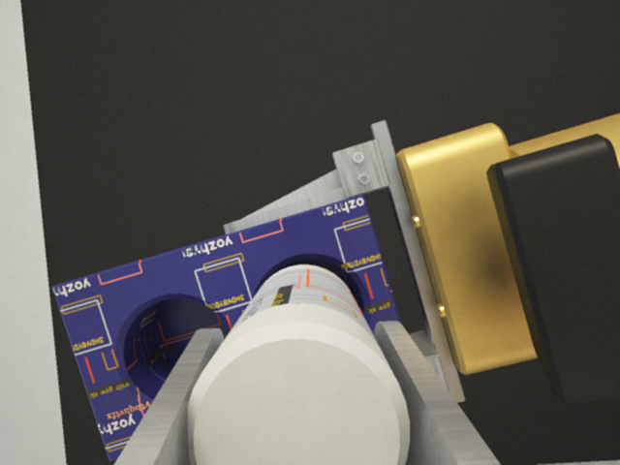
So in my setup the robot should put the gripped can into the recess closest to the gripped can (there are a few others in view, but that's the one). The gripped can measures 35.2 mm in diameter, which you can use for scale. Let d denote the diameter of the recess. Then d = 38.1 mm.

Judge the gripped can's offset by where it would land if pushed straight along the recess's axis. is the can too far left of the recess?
yes
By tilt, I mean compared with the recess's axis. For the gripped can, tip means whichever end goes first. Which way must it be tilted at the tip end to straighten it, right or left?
left
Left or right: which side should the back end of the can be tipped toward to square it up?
Right
